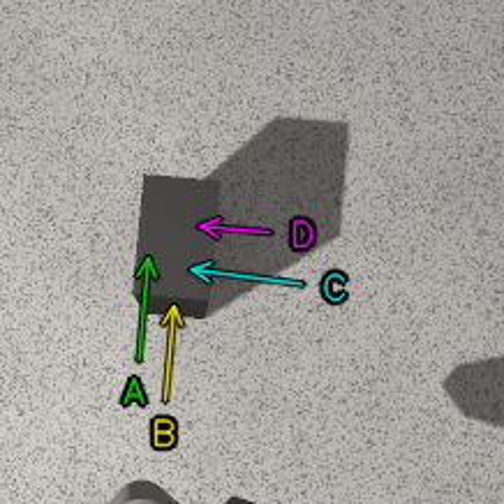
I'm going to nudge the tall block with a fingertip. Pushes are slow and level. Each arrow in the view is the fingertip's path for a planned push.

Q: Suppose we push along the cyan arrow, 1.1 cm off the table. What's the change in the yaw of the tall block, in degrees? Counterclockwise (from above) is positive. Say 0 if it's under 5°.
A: 0
